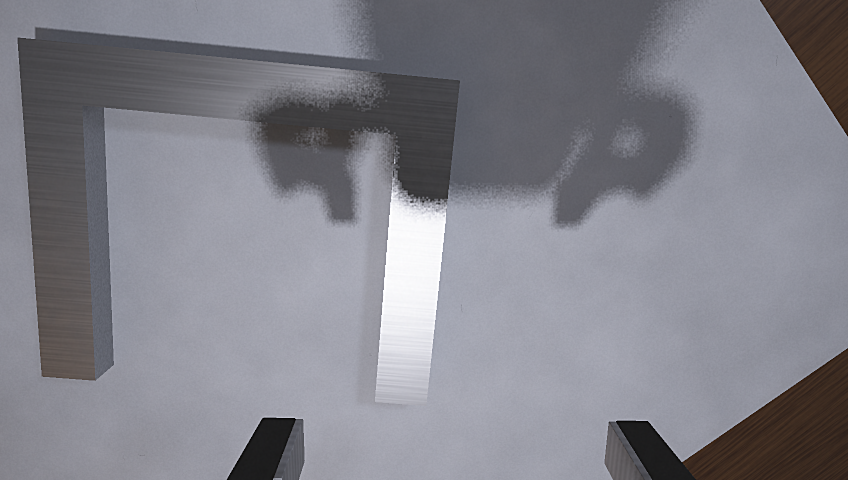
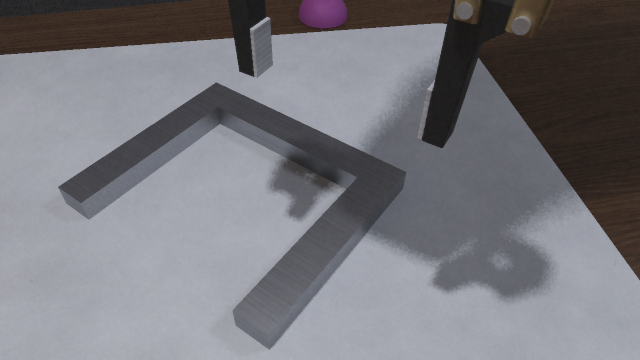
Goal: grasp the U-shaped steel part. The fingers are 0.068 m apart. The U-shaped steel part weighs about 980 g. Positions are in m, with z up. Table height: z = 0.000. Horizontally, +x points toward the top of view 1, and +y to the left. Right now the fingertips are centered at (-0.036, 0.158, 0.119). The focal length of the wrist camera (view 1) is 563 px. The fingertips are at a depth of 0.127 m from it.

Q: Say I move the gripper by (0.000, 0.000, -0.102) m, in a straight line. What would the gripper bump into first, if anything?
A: Nothing
